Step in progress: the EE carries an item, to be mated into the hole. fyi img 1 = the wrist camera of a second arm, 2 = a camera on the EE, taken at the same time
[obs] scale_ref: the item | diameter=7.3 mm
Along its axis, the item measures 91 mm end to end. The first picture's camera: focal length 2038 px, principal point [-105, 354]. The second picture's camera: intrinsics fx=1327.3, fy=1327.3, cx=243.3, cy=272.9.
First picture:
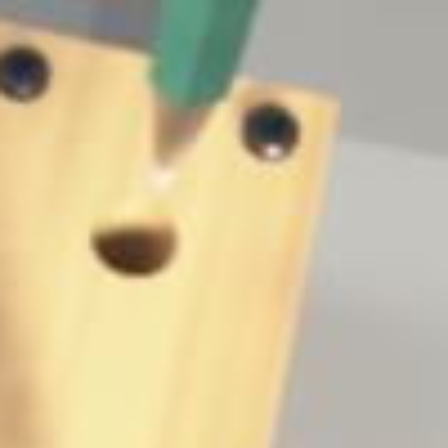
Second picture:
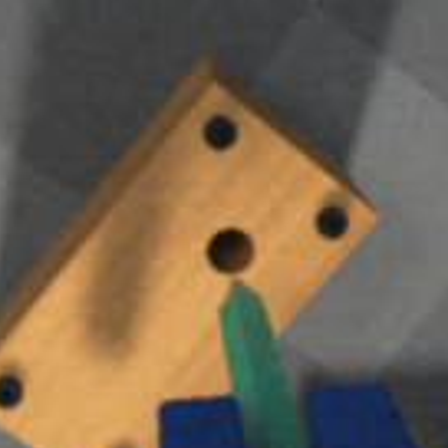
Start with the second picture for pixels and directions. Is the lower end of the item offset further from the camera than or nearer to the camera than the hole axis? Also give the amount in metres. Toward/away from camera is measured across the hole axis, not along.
0.001 m further

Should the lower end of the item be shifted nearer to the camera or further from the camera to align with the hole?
nearer
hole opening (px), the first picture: [134, 239]
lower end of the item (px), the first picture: [159, 188]
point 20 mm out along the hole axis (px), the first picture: [168, 113]
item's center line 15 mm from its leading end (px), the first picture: [187, 86]
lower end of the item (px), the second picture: [235, 278]
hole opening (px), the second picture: [230, 251]
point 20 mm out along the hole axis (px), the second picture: [239, 287]
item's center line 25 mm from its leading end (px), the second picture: [247, 330]
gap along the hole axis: 0.011 m
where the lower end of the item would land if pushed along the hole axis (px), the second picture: [230, 259]
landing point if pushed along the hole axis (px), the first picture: [141, 251]

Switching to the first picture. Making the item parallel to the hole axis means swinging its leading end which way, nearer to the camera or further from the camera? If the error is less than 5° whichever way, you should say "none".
none
